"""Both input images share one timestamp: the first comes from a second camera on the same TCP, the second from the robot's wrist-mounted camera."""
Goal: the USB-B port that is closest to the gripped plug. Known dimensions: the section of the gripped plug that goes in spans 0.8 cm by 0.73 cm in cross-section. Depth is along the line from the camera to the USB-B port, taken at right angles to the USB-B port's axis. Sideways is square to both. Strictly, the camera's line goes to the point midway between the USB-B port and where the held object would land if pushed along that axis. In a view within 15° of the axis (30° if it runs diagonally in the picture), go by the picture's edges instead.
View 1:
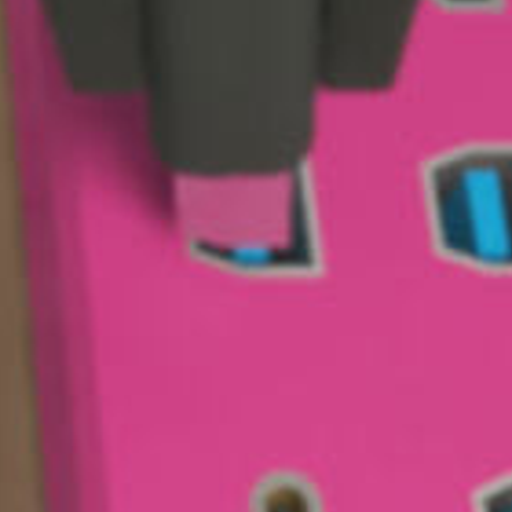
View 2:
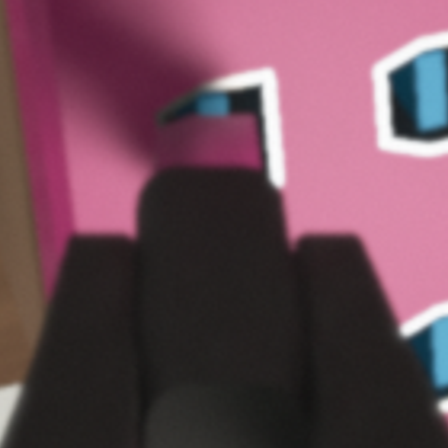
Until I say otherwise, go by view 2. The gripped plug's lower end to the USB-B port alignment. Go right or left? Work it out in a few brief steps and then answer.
Tip at (204, 162), USB-B port at (218, 140)
Gap along the axis ≈ 2.4 mm
Pushed straight in, it lands at (196, 146)
Its miss has a component of 22.8 px left
Scale that way ≈ 13.22 px/mm
Offset = 22.8 / 13.22 = 1.7 mm
Answer: right
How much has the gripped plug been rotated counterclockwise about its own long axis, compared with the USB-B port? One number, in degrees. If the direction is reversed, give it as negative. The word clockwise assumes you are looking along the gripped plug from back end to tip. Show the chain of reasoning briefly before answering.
Across its tip, its midline runs from (155, 162) to (253, 162)
Matched to the USB-B port, that would run from (155, 167) to (252, 157)
So it's rolled about 6° clockwise
Answer: -6
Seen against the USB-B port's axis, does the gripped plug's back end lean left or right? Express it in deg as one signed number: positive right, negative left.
-10
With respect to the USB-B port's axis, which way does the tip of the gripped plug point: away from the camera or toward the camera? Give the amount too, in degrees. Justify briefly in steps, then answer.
Tip at (204, 162)
30 mm back along its center line: (219, 379)
If it were straight, that would be at (325, 399)
The difference has a component of 59.2 px toward the camera
At about 13.23 px/mm, that's 59.2 / 13.23 = 4.5 mm
Its back end leans asin(4.5 / 30) = 9° that way, so its tip points away from the camera
Answer: 9° away
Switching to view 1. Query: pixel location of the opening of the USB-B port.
(249, 209)
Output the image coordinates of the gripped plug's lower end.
(232, 196)
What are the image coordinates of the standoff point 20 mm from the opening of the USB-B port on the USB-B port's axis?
(322, 68)
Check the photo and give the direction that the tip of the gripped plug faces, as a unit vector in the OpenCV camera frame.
[0.02, 0.48, 0.88]
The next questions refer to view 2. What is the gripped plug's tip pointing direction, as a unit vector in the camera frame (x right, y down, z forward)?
[0.00, -0.28, 0.96]
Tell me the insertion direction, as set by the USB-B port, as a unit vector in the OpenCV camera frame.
[-0.22, -0.33, 0.92]
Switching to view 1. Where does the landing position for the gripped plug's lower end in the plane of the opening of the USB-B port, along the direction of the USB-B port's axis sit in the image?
(224, 212)
